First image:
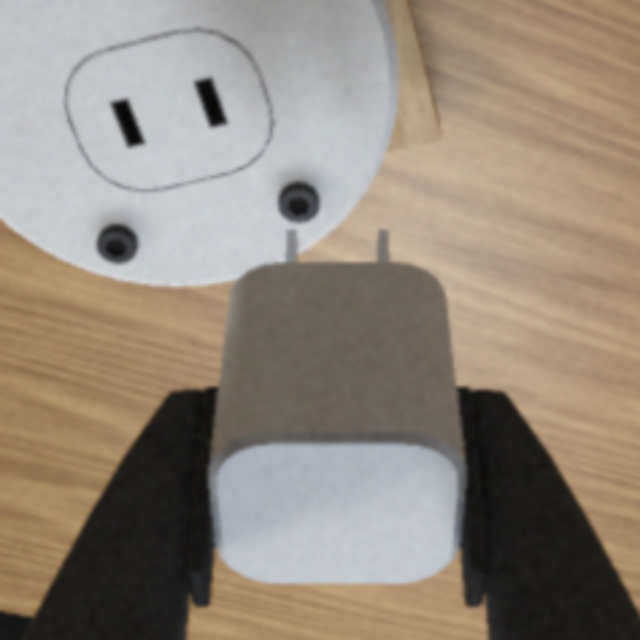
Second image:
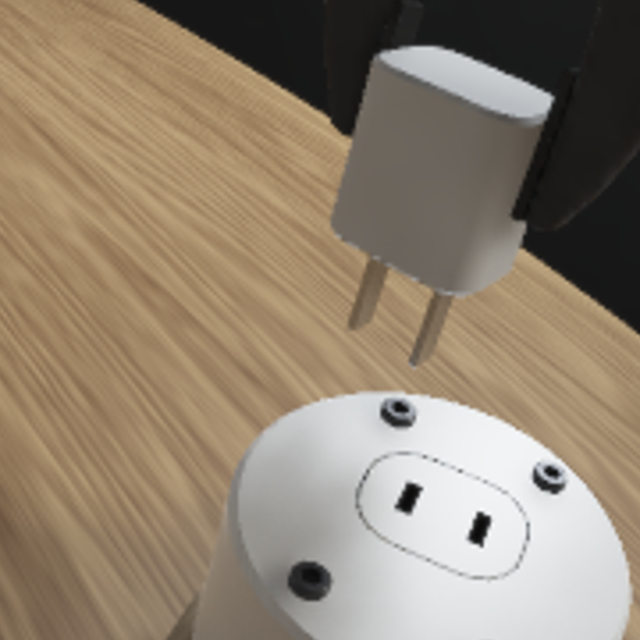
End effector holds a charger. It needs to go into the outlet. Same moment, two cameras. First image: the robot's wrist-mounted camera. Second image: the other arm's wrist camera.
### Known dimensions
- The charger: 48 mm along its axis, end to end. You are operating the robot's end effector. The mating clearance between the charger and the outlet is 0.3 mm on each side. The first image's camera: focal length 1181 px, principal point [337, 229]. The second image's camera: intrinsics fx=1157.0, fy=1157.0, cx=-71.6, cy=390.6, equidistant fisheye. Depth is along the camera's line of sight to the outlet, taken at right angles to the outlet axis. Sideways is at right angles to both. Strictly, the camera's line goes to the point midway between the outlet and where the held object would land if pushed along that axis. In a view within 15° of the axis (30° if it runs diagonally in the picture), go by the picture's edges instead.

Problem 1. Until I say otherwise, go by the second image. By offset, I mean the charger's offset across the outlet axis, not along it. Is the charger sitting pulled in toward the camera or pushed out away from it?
Pushed out away from the camera, 22 mm.
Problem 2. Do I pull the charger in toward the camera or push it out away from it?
Pull it in toward the camera, 22 mm.
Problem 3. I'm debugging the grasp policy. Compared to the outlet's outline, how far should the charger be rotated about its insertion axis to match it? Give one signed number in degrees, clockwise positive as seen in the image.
-15°
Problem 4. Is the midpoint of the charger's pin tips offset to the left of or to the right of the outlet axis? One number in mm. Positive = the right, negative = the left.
-18
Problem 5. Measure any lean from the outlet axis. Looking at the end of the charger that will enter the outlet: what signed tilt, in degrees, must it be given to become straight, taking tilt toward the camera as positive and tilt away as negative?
-7°
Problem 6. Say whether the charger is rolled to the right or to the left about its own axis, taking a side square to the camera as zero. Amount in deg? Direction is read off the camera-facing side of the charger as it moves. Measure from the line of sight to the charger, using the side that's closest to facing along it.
left, 21°
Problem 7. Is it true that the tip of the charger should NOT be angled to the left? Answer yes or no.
yes
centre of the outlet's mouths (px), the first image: [169, 113]
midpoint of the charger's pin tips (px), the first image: [337, 245]
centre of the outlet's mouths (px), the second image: [444, 513]
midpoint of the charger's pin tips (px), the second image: [388, 343]
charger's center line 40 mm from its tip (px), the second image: [458, 126]
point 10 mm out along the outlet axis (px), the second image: [463, 467]
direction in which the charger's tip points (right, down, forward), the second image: [-0.09, 0.82, 0.57]
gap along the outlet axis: 12 mm
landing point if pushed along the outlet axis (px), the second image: [372, 397]
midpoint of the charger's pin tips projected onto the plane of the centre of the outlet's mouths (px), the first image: [338, 204]
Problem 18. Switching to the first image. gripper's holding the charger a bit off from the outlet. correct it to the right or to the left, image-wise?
to the left
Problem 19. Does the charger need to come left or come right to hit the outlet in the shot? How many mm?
Left, 27 mm
